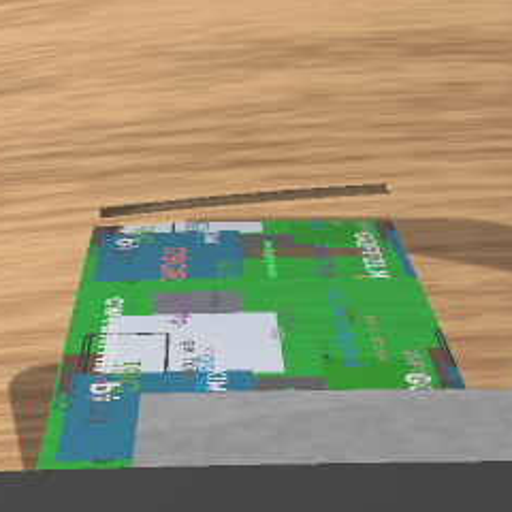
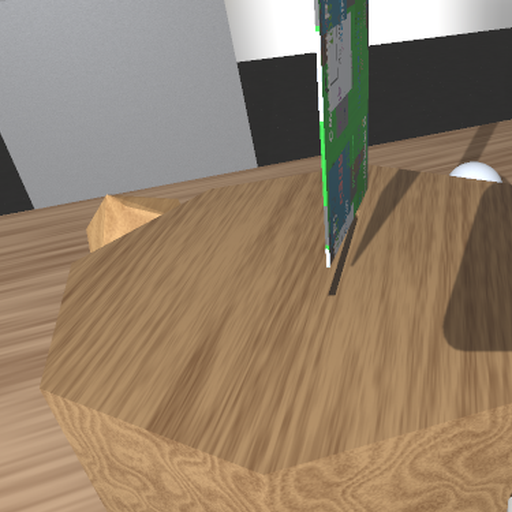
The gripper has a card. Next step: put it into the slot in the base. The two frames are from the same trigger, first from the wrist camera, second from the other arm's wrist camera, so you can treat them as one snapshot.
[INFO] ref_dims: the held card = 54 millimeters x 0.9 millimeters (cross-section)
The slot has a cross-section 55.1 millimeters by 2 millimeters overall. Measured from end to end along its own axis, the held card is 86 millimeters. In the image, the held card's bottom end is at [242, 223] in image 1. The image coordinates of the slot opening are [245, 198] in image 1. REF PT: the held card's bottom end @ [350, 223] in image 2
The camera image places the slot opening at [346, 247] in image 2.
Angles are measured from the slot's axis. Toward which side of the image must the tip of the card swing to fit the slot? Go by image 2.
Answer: Right

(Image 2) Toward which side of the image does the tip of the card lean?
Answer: Left

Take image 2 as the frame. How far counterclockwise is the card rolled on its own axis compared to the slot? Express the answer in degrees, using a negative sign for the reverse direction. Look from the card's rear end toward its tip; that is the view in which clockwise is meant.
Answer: -4

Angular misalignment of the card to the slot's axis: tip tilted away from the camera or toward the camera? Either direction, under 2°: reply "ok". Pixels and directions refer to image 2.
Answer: ok
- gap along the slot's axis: 9 mm
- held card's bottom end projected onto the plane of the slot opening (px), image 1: [241, 210]
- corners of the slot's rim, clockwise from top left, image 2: [354, 210], [360, 210], [335, 295], [328, 295]

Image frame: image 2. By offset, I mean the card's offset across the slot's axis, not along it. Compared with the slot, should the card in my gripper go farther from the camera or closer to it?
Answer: It should go farther from the camera.

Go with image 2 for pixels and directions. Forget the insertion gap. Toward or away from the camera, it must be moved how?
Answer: Away from the camera
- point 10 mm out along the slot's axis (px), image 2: [342, 217]
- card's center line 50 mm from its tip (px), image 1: [257, 355]
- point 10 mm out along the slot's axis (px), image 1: [247, 212]
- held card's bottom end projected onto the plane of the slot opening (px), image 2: [352, 249]
